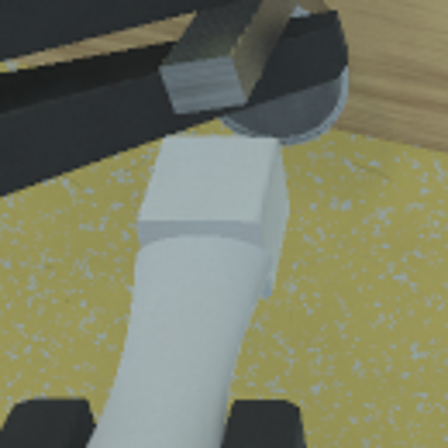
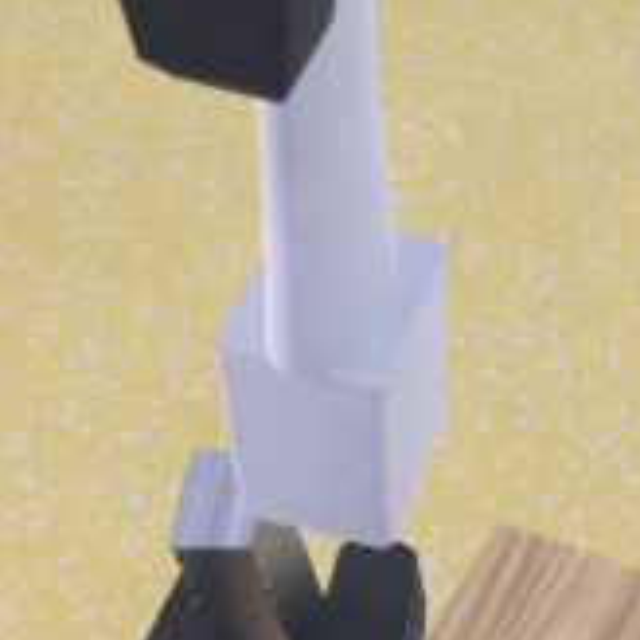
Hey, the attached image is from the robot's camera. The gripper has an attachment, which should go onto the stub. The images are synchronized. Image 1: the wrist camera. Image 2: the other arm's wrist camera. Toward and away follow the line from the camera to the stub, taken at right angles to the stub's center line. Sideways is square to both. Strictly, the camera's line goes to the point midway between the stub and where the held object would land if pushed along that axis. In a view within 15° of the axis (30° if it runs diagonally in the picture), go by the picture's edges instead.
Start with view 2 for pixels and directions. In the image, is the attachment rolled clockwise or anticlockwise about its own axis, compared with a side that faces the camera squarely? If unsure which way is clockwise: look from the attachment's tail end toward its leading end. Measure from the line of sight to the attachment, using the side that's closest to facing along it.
clockwise
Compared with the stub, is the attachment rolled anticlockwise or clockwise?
clockwise
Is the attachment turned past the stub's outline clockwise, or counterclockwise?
clockwise
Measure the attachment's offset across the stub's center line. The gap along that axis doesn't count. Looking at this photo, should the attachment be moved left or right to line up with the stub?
It should be moved left.
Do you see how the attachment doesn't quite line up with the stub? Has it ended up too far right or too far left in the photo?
It's ended up too far right.
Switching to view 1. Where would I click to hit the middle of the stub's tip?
(203, 85)
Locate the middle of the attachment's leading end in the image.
(227, 173)
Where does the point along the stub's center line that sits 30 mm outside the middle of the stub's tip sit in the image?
(117, 229)
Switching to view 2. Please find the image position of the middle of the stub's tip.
(219, 497)
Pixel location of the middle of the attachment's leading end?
(346, 462)
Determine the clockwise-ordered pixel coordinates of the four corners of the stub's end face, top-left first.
(190, 449), (270, 449), (250, 546), (166, 546)
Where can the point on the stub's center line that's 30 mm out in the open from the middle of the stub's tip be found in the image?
(57, 121)
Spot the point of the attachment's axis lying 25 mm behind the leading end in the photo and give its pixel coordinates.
(322, 141)
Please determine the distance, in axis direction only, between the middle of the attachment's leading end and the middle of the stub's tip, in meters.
0.0029 m
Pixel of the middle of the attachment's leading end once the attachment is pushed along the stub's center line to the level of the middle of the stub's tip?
(355, 491)
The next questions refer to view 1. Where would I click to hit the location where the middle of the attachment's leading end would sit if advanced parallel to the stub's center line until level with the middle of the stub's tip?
(234, 160)
